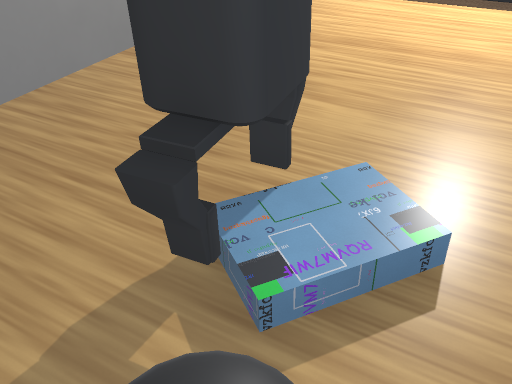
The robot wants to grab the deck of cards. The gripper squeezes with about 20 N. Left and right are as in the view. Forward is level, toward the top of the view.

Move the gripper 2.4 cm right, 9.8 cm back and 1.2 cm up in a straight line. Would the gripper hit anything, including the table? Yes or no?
Yes
